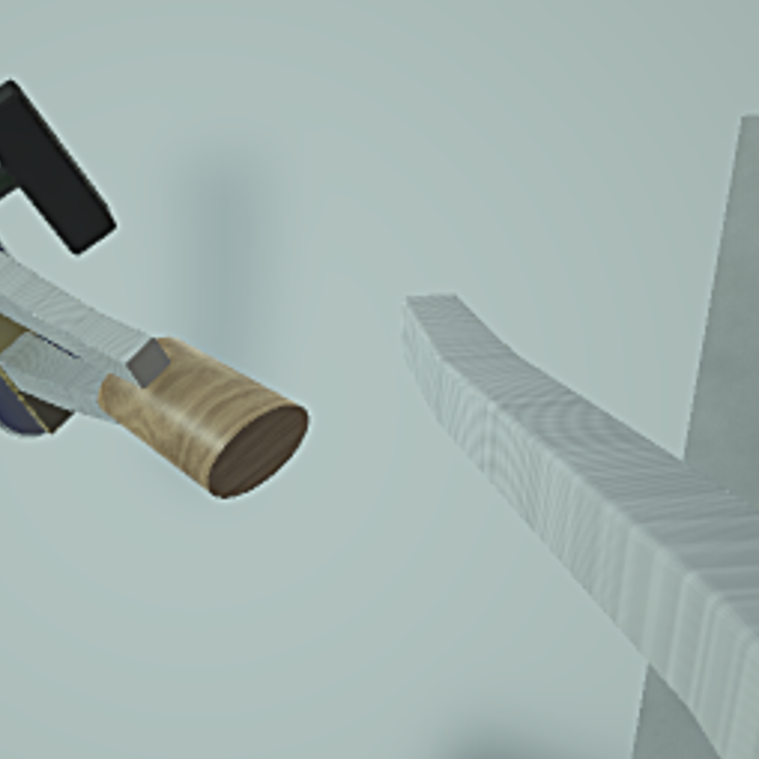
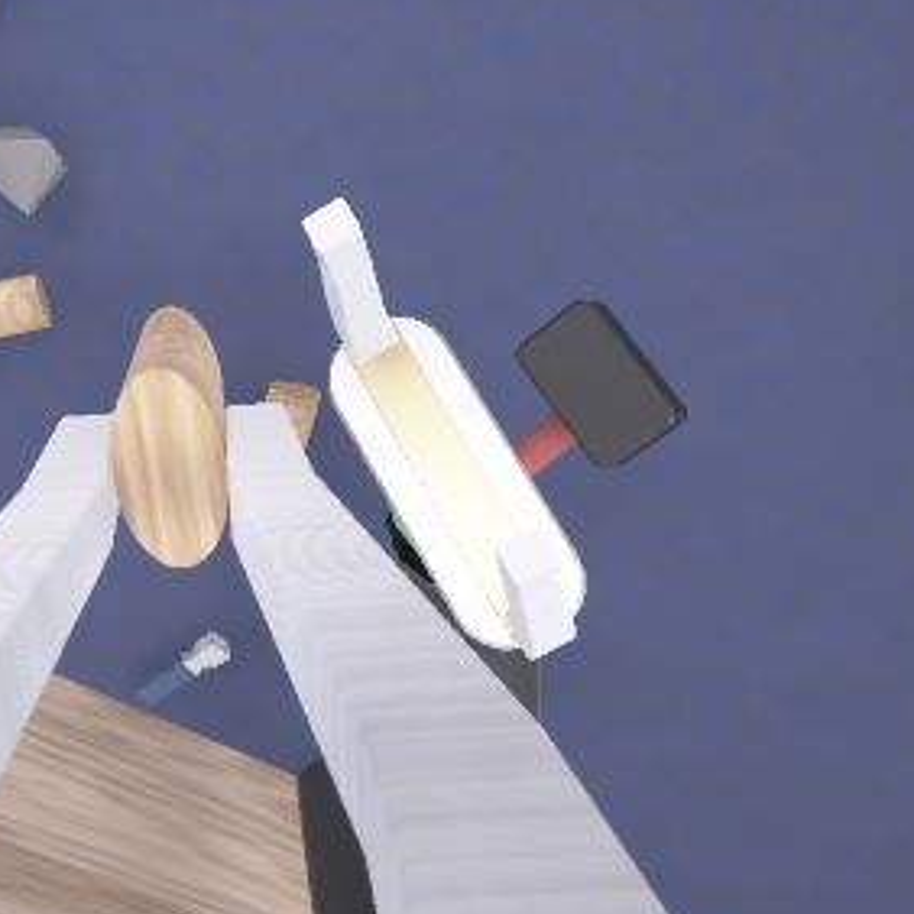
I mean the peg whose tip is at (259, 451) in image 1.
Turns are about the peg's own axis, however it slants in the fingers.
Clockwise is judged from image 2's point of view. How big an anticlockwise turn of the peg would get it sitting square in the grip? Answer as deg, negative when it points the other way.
-5
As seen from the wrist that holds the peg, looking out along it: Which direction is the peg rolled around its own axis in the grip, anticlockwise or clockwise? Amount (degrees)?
Anticlockwise, 5 degrees
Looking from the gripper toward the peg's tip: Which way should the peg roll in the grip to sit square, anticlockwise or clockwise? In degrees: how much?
Clockwise, 5 degrees
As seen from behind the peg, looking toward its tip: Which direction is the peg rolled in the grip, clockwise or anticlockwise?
Anticlockwise
